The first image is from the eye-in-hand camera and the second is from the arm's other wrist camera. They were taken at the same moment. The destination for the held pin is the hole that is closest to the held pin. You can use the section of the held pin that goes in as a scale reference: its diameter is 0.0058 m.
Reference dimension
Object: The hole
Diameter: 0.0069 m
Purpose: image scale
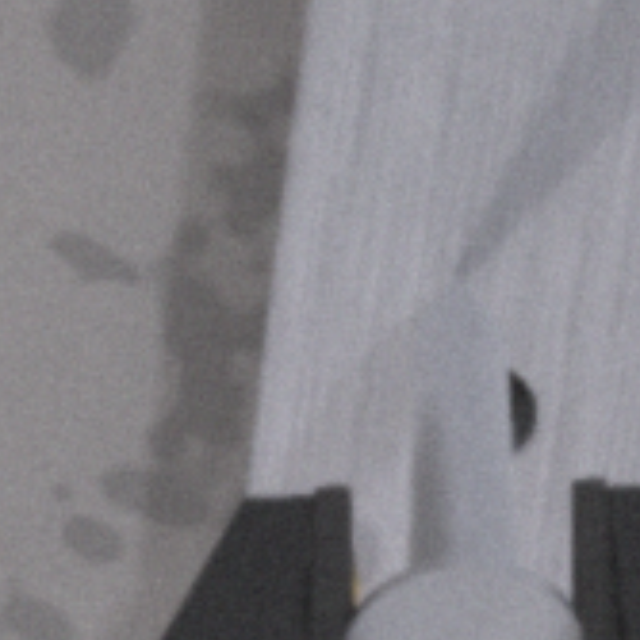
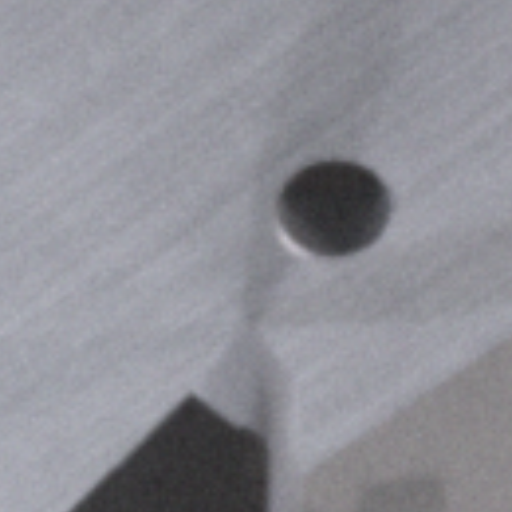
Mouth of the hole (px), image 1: [483, 414]
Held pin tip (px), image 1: [457, 279]
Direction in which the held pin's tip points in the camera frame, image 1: [-0.07, -0.39, 0.92]
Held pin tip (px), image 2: [248, 325]
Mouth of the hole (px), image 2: [334, 212]
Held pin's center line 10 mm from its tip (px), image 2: [248, 408]
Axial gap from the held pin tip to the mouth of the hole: 0.2 mm
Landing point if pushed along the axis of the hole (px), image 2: [248, 324]
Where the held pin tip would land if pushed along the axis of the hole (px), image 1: [457, 278]
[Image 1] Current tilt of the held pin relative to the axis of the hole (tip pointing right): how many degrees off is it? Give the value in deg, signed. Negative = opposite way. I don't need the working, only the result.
-3
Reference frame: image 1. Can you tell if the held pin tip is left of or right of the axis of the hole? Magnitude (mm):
2.5 mm left
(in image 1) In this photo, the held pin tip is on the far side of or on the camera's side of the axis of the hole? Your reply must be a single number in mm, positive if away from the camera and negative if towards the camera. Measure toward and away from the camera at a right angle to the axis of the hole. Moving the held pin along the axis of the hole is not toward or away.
-9.3
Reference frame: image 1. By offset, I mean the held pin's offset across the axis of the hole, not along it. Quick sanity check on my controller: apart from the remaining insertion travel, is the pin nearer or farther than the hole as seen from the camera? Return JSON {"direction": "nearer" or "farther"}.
{"direction": "nearer"}
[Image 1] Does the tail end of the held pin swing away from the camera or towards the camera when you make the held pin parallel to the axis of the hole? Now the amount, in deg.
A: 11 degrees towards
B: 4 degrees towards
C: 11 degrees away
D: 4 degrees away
B
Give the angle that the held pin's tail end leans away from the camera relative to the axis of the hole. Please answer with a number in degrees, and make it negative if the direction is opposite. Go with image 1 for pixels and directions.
4
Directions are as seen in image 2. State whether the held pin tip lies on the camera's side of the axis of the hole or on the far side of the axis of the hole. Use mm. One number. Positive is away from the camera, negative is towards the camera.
8.0
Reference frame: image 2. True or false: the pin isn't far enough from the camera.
False
